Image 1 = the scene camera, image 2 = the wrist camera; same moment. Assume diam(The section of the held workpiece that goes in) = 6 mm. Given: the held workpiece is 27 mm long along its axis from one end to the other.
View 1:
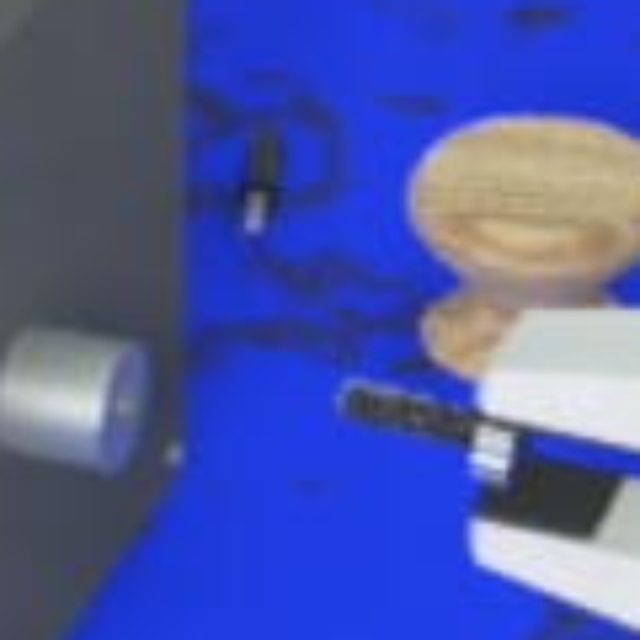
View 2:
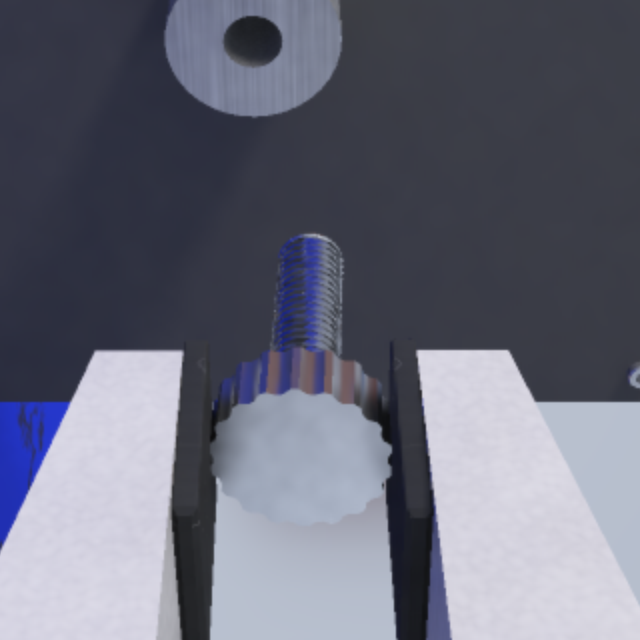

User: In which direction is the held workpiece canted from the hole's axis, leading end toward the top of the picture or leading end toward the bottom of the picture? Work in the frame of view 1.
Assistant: up
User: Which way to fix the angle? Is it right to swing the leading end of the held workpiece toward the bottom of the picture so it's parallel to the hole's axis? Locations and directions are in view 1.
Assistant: yes
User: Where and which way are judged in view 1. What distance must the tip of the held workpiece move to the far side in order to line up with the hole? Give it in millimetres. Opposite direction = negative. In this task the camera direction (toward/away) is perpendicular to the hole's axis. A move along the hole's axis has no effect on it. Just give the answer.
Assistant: -1.0
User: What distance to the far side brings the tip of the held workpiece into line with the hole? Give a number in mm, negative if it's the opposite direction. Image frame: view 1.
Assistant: -1.0
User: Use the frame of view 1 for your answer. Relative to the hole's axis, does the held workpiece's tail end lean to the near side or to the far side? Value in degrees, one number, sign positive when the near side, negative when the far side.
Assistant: 0
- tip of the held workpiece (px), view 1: [344, 397]
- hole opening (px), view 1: [123, 407]
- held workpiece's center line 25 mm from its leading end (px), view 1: [511, 439]
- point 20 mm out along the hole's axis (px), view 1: [253, 433]
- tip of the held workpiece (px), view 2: [310, 257]
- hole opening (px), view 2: [252, 41]
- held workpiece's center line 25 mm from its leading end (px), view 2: [300, 444]
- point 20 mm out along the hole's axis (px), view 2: [249, 143]
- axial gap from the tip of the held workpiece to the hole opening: 31.9 mm
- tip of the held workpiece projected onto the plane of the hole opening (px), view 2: [306, 80]
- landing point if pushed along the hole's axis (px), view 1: [135, 357]
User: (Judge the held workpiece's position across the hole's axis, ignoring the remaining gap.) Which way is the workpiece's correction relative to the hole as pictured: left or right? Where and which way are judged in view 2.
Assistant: Left
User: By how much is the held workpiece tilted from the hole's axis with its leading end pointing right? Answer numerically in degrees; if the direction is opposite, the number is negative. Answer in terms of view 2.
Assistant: 3
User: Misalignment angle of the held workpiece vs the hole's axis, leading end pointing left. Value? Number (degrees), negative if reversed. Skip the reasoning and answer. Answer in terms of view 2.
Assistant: -3
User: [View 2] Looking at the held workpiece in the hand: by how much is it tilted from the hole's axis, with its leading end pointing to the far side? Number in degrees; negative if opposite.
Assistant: 1
